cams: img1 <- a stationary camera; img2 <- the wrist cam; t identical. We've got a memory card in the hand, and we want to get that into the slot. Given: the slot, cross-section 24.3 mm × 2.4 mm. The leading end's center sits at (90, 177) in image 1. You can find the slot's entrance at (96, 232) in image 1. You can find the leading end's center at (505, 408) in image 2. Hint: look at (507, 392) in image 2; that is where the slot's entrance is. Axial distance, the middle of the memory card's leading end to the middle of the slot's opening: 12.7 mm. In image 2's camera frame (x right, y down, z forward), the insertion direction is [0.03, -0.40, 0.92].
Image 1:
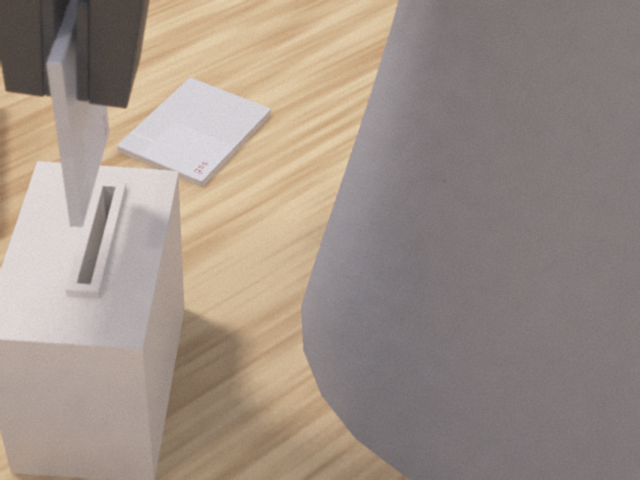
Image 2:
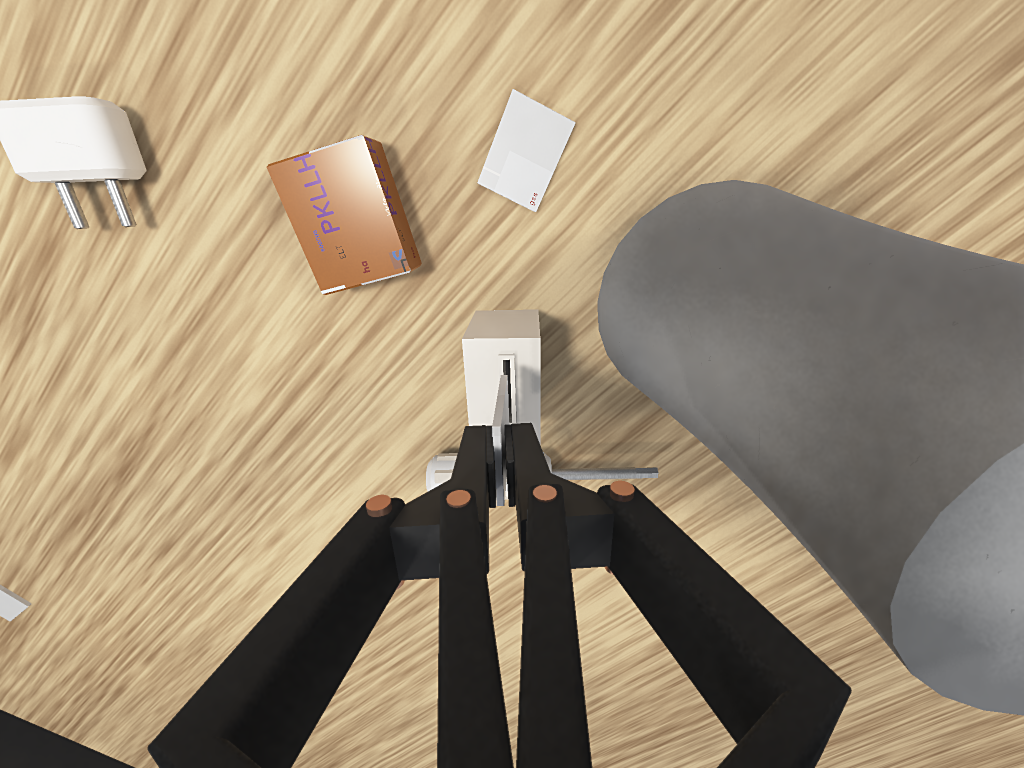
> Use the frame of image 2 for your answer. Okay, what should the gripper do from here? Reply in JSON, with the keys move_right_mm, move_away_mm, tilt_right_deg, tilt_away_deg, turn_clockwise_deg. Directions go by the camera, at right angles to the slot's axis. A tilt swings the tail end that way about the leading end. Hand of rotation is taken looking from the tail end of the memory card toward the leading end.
{"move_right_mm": 0.0, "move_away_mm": 0.1, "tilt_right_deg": 0, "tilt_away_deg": 0, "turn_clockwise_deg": 0}
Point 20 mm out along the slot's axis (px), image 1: (86, 144)
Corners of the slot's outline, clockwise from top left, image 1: (102, 185), (116, 186), (90, 284), (76, 283)
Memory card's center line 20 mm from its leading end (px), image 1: (79, 80)
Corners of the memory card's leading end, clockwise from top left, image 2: (500, 374), (507, 374), (509, 440), (503, 440)
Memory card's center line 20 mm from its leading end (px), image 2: (501, 442)
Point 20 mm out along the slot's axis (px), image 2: (504, 420)
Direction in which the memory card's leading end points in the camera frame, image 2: [0.04, -0.40, 0.92]
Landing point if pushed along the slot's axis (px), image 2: (507, 391)
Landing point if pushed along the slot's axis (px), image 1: (97, 232)
